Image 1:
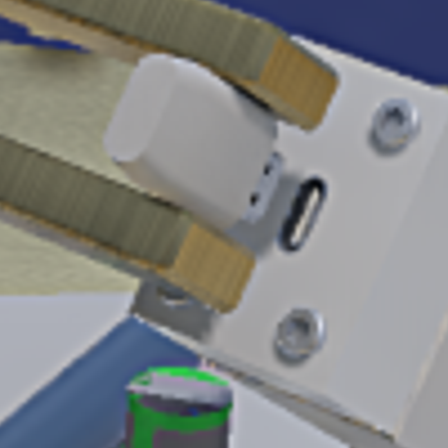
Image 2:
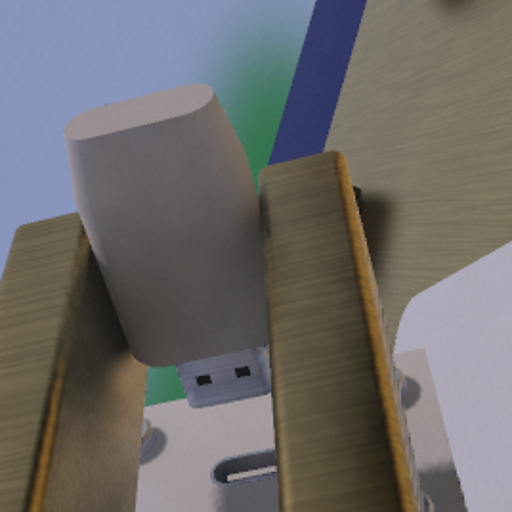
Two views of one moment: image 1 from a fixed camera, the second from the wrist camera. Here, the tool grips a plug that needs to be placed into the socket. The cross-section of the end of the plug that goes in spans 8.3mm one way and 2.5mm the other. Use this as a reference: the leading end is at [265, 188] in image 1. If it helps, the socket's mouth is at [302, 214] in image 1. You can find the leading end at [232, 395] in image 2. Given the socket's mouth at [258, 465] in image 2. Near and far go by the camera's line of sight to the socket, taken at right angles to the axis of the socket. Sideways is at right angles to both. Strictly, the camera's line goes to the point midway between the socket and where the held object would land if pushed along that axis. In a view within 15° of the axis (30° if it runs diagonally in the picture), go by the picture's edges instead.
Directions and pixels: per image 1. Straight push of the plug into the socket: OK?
Yes. It's lined up and straight, so push it straight in.
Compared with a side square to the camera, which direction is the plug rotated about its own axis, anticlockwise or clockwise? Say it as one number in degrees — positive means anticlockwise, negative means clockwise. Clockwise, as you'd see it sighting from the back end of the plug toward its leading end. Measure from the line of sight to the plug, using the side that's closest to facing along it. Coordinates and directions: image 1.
10
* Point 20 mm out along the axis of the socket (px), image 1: [222, 162]
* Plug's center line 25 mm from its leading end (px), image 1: [162, 121]
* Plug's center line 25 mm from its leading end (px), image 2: [155, 163]
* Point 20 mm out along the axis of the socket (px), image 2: [202, 299]
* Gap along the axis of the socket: 9.2 mm
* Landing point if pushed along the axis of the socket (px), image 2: [256, 467]
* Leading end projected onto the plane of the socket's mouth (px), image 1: [301, 212]
